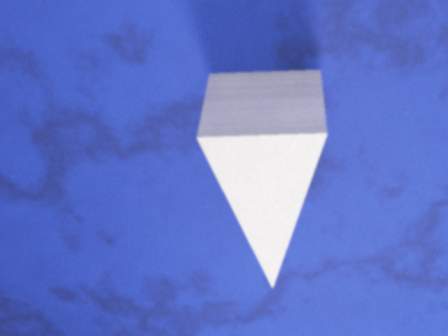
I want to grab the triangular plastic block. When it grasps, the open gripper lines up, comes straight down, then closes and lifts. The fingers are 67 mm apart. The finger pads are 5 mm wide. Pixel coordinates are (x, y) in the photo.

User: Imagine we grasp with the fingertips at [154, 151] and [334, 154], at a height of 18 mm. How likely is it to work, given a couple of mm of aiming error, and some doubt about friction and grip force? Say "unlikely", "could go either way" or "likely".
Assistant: likely
